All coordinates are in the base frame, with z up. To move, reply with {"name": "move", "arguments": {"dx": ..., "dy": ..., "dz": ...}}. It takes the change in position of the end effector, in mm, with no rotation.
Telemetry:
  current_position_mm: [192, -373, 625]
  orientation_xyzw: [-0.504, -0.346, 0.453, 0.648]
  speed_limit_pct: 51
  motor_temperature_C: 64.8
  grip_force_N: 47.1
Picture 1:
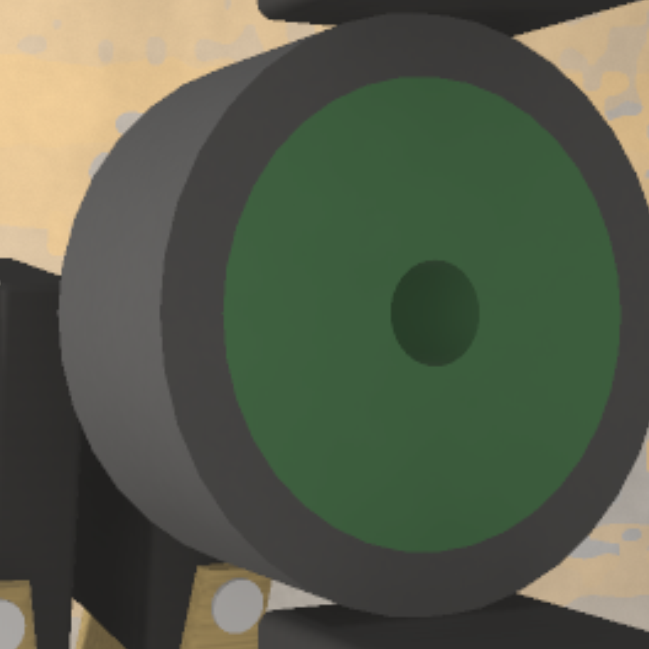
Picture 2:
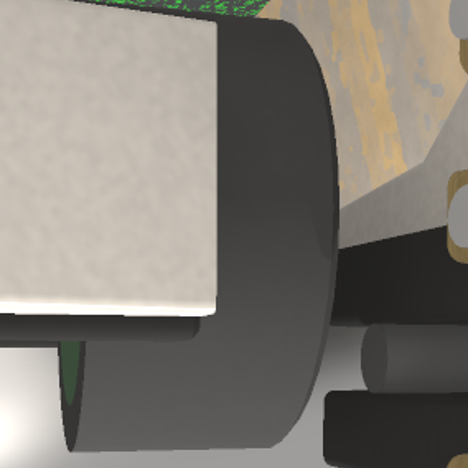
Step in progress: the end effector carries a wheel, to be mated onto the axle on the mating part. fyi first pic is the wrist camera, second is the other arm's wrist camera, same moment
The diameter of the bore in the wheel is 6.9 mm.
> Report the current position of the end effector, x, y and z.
[192, -373, 625]
